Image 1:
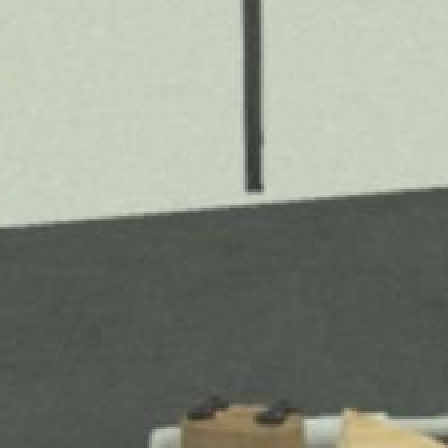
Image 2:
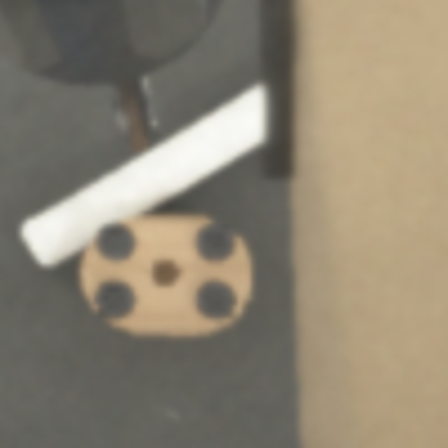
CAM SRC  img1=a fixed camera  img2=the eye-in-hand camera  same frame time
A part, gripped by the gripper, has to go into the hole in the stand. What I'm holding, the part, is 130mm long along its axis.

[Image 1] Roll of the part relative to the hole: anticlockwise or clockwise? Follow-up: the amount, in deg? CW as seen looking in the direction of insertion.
Can't tell exactly from this view: somewhere between 17° clockwise and 22° anticlockwise. I'd look again from closer, or from another side.
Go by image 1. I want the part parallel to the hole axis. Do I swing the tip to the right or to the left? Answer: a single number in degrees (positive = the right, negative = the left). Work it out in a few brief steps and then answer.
Tip at (253, 192)
30 mm back along its center line: (252, 50)
If it were straight, that would be at (250, 50)
The difference has a component of 1.5 px to the right
At about 4.8 px/mm, that's 1.5 / 4.8 = 0.3 mm
Its top leans asin(0.3 / 30) = 1° that way, so its tip points to the left
Final answer: 1
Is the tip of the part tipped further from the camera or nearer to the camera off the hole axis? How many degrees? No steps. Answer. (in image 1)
1° further
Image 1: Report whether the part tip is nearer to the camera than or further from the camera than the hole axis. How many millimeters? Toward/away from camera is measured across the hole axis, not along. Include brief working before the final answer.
Tip at (253, 192), hole at (241, 414)
Gap along the axis ≈ 45.0 mm
Pushed straight in, it lands at (258, 402)
Its miss has a component of 12.5 px further from the camera
Scale that way ≈ 1.06 px/mm
Offset = 12.5 / 1.06 = 11.8 mm
Final answer: 11.8 mm further
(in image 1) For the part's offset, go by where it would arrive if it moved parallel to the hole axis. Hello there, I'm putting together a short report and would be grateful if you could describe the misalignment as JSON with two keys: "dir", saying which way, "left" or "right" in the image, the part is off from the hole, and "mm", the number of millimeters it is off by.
{"dir": "right", "mm": 3.5}
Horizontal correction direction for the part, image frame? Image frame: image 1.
left
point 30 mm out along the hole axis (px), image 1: (238, 272)
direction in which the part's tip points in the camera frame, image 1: [0.02, 0.99, 0.15]
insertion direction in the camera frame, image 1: [0.03, 0.99, 0.13]
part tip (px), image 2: (142, 139)
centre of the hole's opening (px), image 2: (164, 272)
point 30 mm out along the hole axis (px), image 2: (153, 248)
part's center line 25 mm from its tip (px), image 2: (130, 95)
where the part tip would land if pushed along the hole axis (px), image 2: (161, 195)
